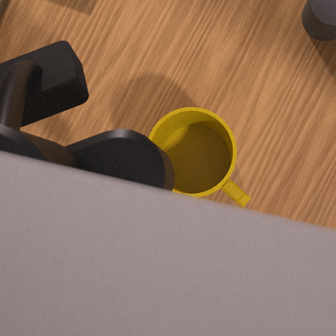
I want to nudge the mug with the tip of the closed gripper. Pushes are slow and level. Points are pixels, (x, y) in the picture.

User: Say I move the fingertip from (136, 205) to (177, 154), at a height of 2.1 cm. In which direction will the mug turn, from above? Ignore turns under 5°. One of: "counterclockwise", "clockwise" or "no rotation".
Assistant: clockwise
